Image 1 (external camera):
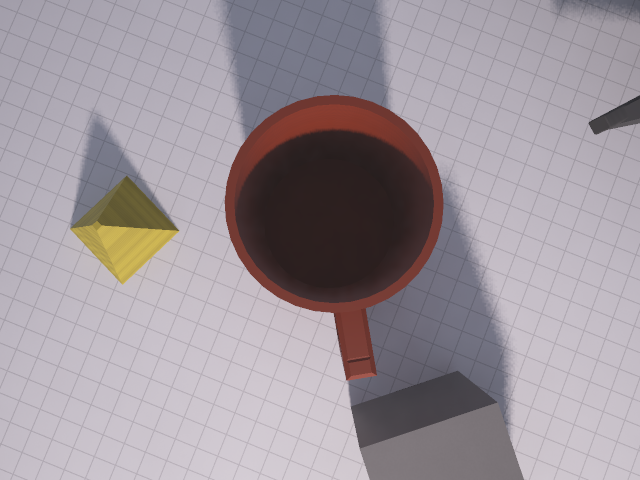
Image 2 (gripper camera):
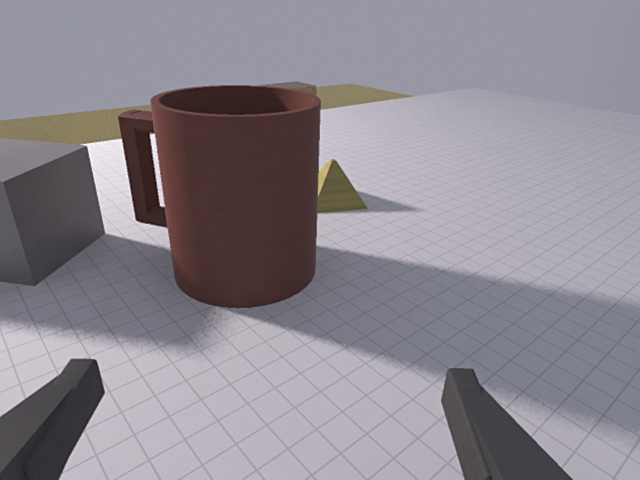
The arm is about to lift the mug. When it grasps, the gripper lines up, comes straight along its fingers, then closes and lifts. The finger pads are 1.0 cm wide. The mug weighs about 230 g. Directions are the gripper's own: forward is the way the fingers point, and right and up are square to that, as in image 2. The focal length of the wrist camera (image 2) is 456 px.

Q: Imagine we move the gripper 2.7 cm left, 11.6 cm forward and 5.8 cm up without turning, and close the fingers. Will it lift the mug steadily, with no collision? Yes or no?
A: No

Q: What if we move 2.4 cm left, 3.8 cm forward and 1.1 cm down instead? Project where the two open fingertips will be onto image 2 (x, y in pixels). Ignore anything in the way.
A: (86, 318) and (346, 325)

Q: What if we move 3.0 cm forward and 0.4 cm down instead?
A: (142, 319) and (420, 326)

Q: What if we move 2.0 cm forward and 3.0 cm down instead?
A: (144, 399) and (415, 406)
